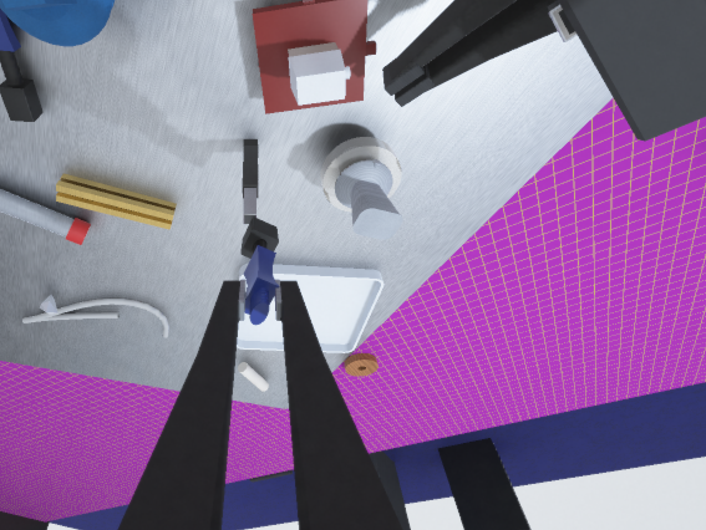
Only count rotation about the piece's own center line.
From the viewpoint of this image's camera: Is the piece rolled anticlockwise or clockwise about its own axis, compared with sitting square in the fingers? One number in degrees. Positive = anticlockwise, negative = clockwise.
-25.1
